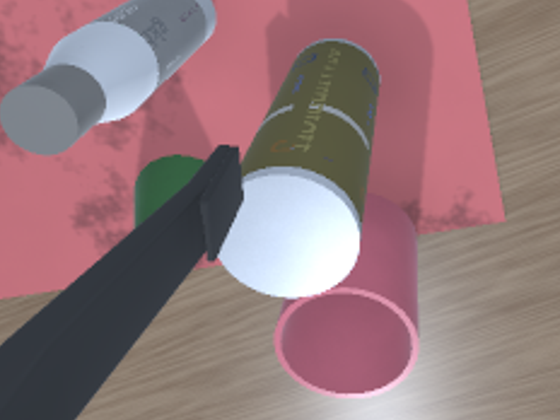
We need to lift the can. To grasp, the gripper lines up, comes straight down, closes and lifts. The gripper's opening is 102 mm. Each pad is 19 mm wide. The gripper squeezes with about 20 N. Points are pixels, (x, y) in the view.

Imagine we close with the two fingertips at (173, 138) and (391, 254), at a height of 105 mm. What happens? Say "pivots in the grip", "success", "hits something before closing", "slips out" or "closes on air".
success
